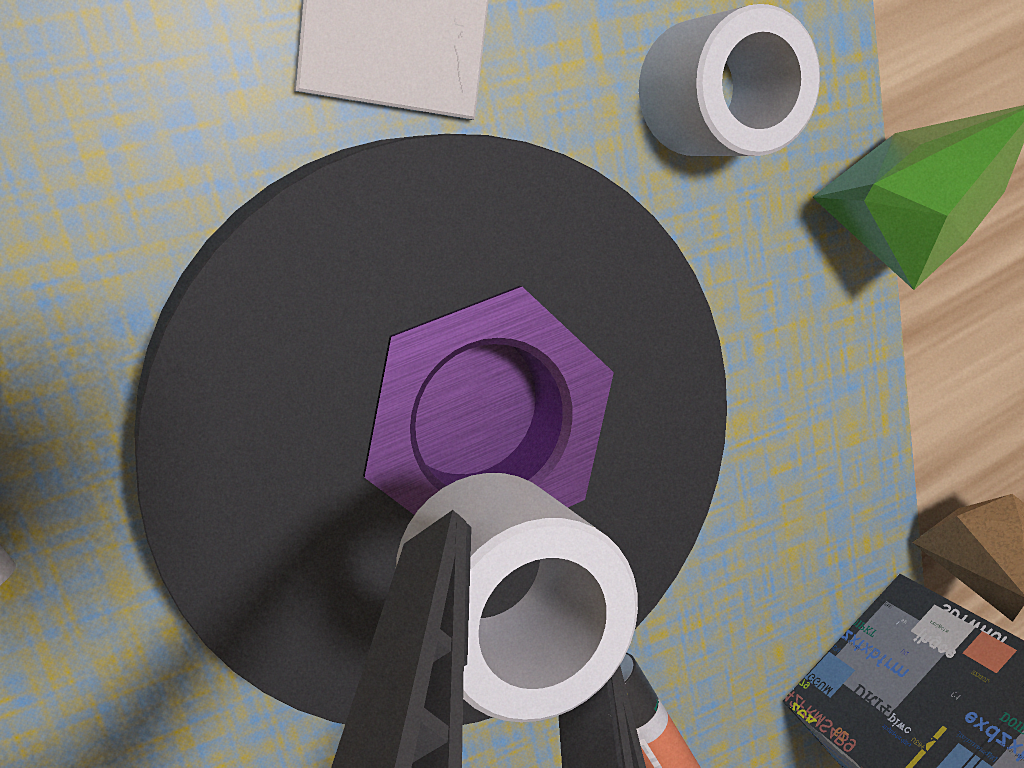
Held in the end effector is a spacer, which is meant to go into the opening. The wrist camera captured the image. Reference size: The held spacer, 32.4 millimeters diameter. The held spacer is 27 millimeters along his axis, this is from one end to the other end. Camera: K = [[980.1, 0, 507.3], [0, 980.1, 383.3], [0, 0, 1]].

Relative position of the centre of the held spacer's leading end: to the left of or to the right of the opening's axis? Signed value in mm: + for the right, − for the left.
-17.8
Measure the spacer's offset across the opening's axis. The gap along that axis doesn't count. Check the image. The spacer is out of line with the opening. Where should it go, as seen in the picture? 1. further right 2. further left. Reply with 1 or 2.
1
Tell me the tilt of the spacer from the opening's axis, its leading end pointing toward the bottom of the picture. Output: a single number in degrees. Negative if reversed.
+2
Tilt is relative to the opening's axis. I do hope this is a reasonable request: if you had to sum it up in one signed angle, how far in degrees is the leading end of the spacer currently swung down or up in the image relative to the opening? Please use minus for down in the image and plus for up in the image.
-2°
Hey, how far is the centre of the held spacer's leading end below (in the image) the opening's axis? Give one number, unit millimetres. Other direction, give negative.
+12.1
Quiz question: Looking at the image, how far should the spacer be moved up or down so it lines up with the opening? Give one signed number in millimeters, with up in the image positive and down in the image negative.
+12.1 mm
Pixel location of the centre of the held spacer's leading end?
[485, 562]
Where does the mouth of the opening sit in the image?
[493, 423]
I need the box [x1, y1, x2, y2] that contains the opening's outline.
[417, 345, 565, 498]
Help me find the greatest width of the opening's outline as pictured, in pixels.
157 px
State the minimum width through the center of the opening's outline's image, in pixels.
142 px
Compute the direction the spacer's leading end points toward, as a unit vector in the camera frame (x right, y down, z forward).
[-0.34, -0.17, 0.92]
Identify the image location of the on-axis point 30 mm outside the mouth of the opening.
[546, 461]
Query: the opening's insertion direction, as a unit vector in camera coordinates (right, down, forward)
[-0.35, -0.21, 0.91]
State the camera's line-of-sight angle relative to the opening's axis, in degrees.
25°
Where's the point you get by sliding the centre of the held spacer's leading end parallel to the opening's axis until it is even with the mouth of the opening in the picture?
[416, 484]
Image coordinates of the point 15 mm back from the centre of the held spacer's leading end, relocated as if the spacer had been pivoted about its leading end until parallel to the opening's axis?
[516, 597]
